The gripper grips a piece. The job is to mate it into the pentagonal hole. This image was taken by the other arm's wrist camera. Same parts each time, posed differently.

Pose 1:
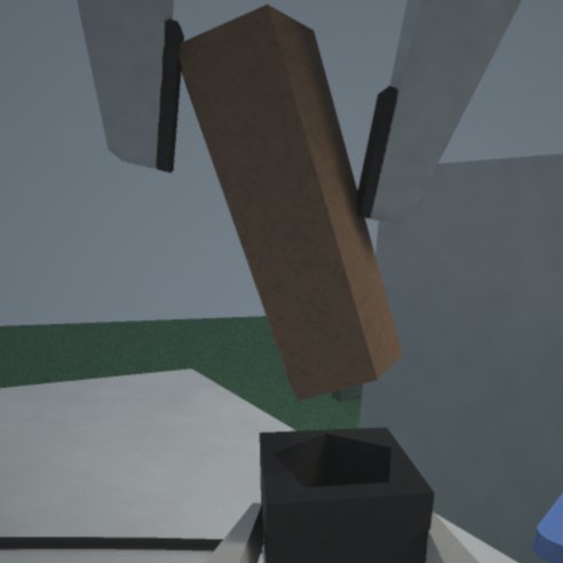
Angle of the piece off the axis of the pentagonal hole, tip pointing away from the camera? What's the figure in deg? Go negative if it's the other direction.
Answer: -2.5
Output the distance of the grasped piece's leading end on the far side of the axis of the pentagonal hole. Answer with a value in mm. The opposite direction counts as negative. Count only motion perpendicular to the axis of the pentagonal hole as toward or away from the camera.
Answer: 3.1
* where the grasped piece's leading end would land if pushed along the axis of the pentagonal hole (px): x=340, y=453

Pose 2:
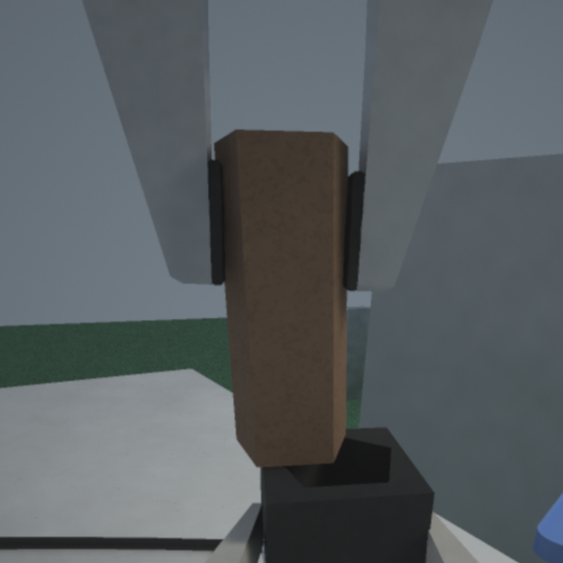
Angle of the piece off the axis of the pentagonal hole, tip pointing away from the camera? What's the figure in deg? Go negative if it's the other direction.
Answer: 0.2
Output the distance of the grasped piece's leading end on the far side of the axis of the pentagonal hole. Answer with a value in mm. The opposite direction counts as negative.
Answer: 6.3
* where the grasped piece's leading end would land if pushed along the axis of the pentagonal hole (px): x=292, y=446

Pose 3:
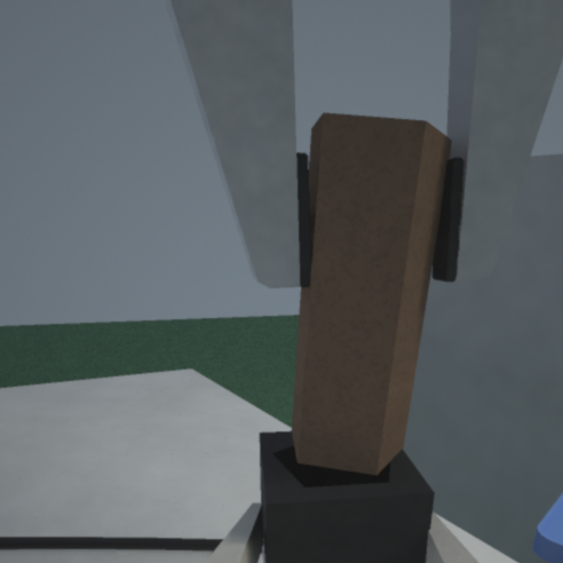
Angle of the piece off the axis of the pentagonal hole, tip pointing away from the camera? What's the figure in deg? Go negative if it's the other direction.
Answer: 0.7
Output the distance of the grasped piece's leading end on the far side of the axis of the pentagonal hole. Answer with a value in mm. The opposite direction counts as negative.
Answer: 1.5
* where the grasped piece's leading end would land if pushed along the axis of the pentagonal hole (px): x=343, y=456

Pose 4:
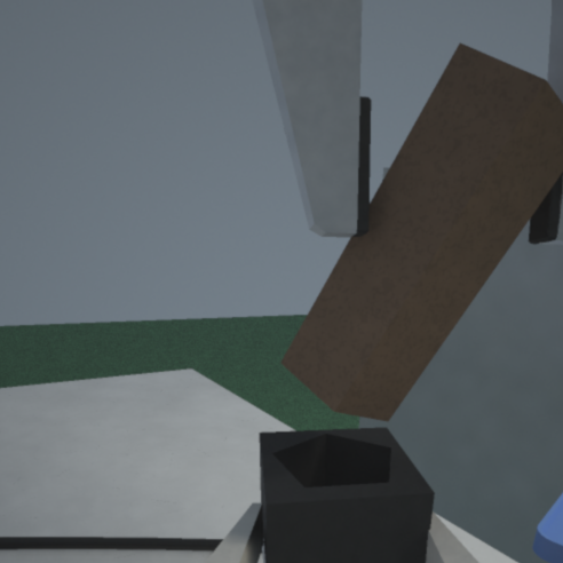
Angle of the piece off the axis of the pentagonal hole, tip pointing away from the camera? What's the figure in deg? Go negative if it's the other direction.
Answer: 4.7
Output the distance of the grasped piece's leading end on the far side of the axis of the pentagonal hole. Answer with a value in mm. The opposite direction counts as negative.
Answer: 4.1
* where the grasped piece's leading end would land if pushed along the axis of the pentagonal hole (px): x=334, y=450

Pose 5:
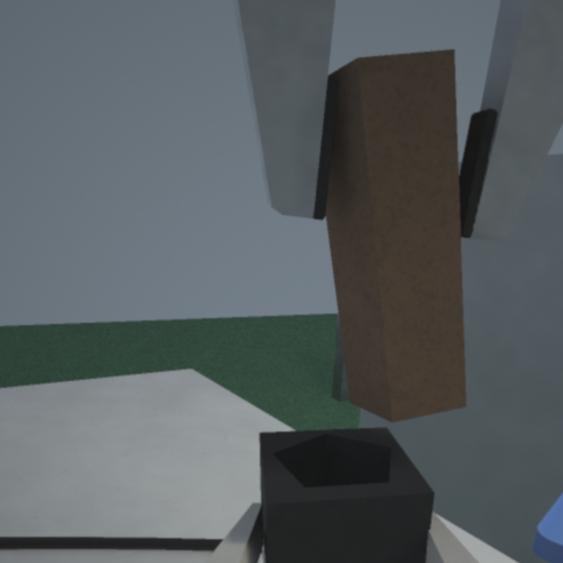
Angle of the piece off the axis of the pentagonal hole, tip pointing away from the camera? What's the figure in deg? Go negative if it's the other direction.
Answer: 2.6
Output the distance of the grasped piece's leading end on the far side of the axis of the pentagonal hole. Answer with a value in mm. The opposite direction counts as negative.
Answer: 7.8
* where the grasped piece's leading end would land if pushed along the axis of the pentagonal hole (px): x=405, y=449

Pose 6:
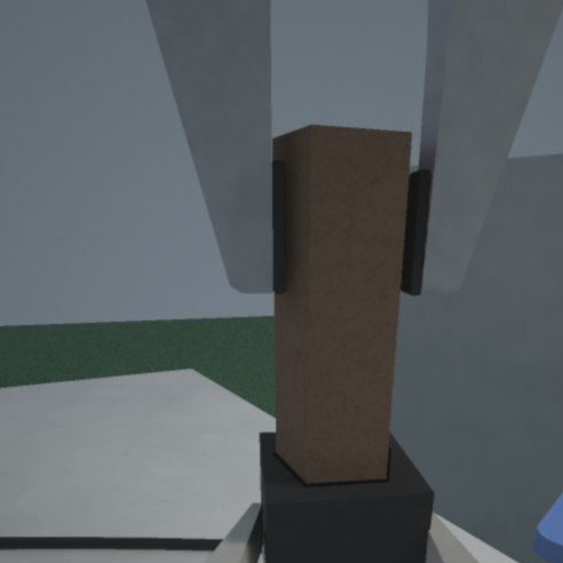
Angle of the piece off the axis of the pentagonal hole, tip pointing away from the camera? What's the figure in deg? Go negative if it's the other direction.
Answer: 0.0
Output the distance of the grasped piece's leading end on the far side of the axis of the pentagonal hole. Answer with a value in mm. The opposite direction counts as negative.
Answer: 0.0
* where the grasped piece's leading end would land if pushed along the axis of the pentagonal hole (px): x=336, y=459

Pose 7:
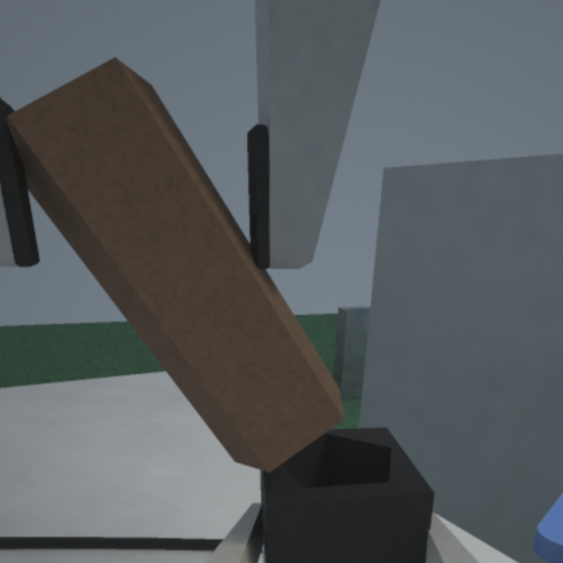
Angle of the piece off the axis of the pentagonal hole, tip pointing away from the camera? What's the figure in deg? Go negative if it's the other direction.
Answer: 2.4
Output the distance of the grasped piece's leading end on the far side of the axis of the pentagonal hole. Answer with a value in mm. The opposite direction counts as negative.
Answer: -8.0
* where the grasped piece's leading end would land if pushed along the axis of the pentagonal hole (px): x=292, y=476
